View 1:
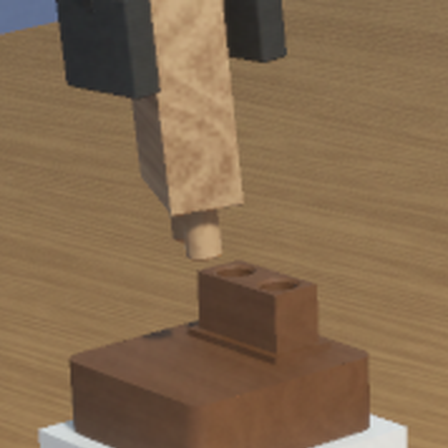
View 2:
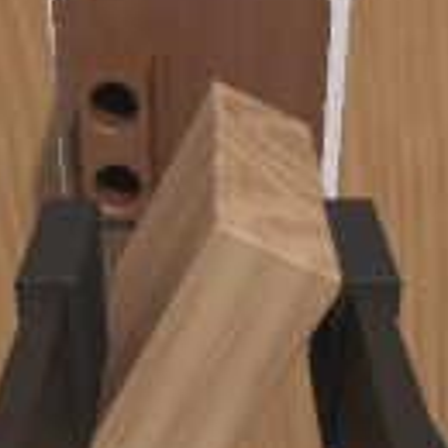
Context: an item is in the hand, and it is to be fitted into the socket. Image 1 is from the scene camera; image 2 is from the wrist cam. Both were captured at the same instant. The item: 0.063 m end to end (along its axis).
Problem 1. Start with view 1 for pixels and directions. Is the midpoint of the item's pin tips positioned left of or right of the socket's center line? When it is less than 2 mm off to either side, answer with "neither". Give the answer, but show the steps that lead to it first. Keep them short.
Tip at (197, 247), socket at (256, 277)
Gap along the axis ≈ 11.5 mm
Pushed straight in, it lands at (199, 295)
Its miss has a component of 57.6 px left
Scale that way ≈ 4.25 px/mm
Offset = 57.6 / 4.25 = 13.6 mm
Answer: Left

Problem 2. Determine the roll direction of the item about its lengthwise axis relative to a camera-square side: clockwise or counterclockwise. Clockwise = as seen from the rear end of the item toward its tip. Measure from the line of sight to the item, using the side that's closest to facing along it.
Counterclockwise

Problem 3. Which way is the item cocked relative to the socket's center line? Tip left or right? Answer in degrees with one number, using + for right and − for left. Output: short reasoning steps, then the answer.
Tip at (197, 247)
50 mm back along its center line: (173, 32)
If it were straight, that would be at (187, 30)
The difference has a component of 14.9 px left
At about 4.46 px/mm, that's 14.9 / 4.46 = 3.3 mm
Its rear end leans asin(3.3 / 50) = 4° that way, so its tip points right
Answer: 4

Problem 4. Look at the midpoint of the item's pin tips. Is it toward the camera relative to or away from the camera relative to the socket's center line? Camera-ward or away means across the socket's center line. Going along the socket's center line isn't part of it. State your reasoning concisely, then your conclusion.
View 1: tip at (197, 247), socket at (256, 277)
View 2: tip at (208, 165), socket at (114, 149)
Let g be the gap along the axis, d the offset away from view 1's camera, and s the offset to the right in view 1
s ≈ -13.6 mm
In view 1 it looks 7.5 mm out along the axis: 0.96 g + 0.28 d = 7.5
In view 2 it looks -3.9 mm out along the axis: 0.38 g + 0.9 d - 0.23 s = -3.9
Solving: g = 11.5 mm, d = -12.7 mm
Answer: Toward

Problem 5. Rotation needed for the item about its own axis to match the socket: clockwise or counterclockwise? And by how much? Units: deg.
Counterclockwise, 27°

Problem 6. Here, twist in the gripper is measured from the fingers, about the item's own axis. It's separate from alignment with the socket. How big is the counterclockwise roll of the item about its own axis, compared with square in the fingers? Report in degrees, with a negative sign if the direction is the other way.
-27
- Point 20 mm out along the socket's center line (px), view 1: (253, 195)
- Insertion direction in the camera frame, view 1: [0.03, 0.92, 0.39]
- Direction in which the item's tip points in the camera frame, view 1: [0.10, 0.91, 0.40]
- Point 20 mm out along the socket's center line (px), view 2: (97, 190)
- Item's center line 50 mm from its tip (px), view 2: (208, 317)
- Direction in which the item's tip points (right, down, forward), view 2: [0.00, -0.50, 0.87]
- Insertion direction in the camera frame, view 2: [0.06, -0.47, 0.88]
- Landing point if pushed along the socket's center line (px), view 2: (212, 143)
